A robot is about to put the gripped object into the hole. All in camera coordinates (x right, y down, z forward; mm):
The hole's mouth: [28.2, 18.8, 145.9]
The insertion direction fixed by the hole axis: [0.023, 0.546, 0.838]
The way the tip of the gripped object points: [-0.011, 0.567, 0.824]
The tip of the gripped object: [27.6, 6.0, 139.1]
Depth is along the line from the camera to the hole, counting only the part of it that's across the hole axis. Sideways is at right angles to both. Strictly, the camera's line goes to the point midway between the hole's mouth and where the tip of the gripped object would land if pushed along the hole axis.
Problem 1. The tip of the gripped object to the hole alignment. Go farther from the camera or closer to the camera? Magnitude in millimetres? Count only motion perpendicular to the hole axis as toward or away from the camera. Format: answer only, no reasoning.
closer, 6 mm
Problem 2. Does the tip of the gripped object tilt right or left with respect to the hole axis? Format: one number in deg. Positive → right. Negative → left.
-1
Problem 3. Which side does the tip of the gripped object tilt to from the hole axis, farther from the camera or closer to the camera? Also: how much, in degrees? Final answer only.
closer, 2°
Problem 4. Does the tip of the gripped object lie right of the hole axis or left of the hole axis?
left
